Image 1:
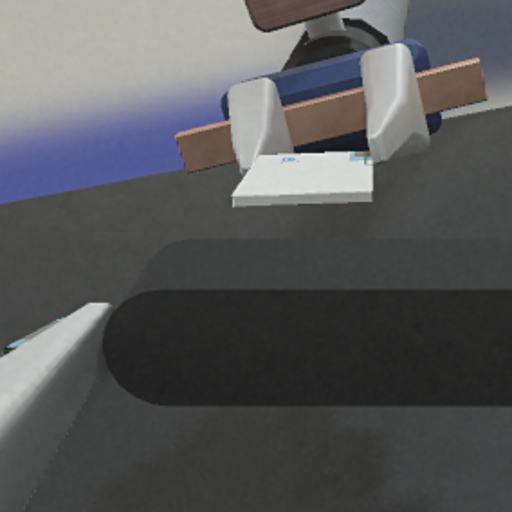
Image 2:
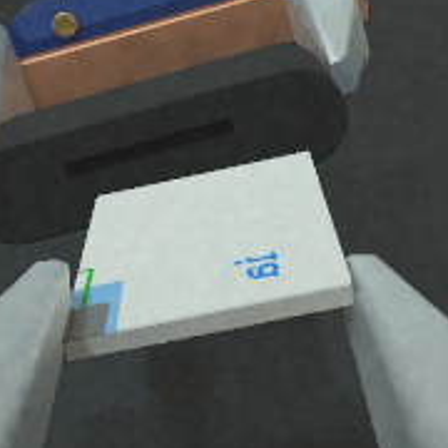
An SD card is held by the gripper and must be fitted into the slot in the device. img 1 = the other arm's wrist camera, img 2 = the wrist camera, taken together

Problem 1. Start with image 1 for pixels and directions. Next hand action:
Swing the SD card's back end 2° left, pivoting on its leading end. Turn it 3° counterclockwise, as seen from its back end. Shift the SD card 8.0 mm right and 2.0 mm away from the camera. Then guide it straight in.

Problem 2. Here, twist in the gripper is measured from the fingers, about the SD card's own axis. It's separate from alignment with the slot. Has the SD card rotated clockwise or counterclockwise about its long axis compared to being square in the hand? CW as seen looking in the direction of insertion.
Counterclockwise
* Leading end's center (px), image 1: [302, 199]
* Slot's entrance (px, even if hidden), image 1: [348, 278]
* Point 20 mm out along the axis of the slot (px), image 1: [348, 229]
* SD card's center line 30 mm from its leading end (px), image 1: [315, 159]
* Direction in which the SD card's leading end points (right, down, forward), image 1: [-0.03, 0.28, -0.96]
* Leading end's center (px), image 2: [203, 182]
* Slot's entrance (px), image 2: [148, 149]
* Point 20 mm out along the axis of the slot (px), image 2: [145, 199]
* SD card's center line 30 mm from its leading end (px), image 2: [207, 311]
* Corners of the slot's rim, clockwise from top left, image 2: [61, 164], [230, 117], [235, 133], [67, 180]
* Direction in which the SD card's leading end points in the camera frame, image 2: [0.02, -0.30, 0.95]
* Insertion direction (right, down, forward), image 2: [-0.01, -0.28, 0.96]
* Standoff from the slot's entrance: 27.6 mm
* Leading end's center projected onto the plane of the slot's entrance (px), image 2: [196, 115]
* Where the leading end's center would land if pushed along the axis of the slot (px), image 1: [290, 259]
